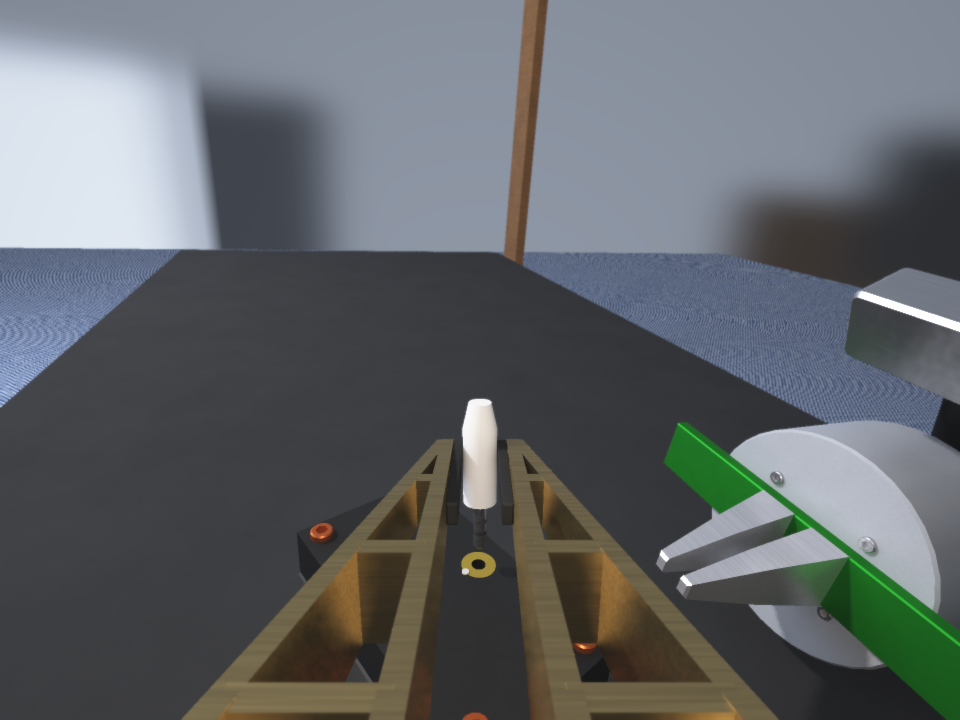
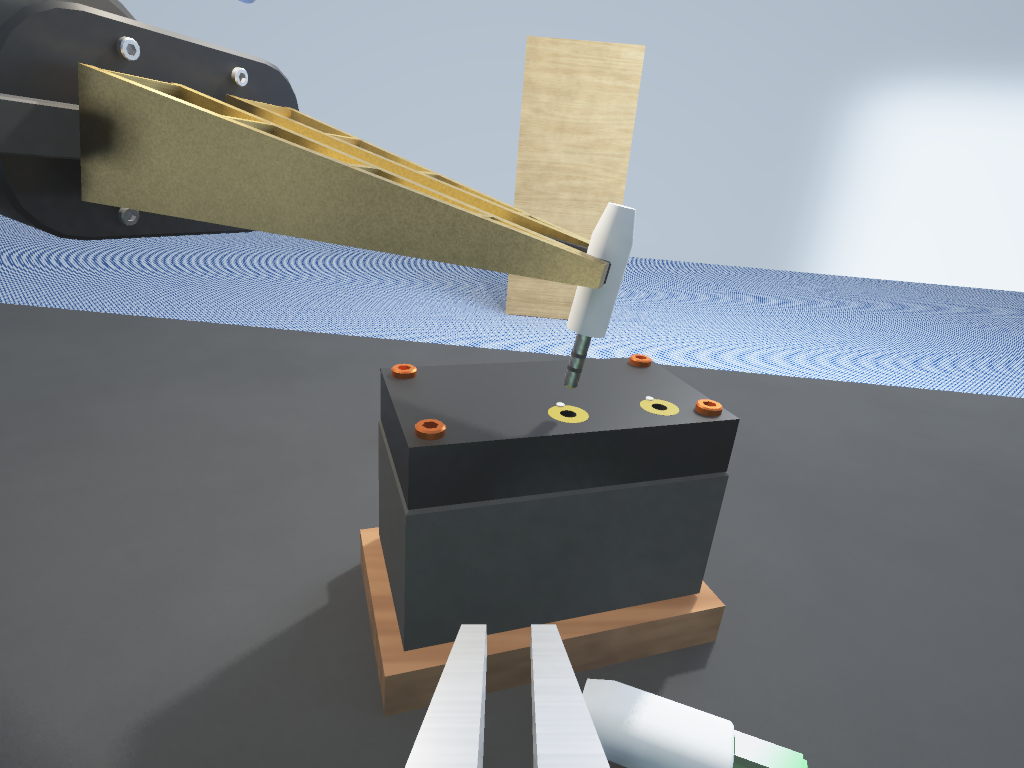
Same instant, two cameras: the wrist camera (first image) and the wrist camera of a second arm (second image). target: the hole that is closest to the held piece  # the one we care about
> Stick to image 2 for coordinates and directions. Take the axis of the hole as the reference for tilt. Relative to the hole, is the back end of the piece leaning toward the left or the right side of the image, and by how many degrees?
Toward the right side, 9 degrees
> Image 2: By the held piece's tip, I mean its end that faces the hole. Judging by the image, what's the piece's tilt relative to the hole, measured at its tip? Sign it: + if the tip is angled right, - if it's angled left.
-9°
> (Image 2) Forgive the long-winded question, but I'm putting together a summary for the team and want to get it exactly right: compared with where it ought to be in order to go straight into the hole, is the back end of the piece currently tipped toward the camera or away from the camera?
Away
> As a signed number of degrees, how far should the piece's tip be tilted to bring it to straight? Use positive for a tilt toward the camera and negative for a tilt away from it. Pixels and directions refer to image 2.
-2°
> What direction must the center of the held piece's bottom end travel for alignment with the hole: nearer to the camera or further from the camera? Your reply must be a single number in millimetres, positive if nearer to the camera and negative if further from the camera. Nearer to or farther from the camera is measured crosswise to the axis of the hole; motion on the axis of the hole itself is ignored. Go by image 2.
+0.2
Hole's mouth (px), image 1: [478, 564]
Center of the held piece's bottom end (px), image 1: [480, 546]
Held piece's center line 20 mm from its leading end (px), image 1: [480, 480]
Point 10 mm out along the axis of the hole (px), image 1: [480, 536]
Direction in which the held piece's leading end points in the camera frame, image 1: [0.00, 0.97, 0.23]
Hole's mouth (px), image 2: [568, 413]
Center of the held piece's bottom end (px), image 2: [569, 386]
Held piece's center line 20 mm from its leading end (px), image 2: [593, 305]
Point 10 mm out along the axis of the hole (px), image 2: [573, 375]
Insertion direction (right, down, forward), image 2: [-0.08, 0.92, 0.38]
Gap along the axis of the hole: 7.1 mm
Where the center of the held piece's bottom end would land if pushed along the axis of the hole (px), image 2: [566, 413]
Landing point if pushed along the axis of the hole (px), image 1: [478, 565]
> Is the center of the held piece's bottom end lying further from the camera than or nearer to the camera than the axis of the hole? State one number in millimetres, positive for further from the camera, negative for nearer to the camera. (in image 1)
-0.6
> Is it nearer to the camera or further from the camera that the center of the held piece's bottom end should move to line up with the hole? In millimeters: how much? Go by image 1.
0.6 mm further
